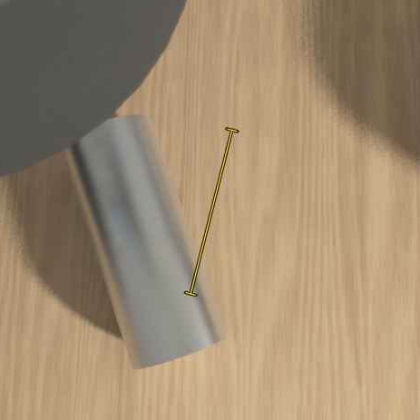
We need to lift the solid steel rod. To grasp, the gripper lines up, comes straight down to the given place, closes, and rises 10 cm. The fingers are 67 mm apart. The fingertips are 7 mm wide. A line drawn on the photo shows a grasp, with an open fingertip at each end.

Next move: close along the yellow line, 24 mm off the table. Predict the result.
A finger hits the solid steel rod on the way in.
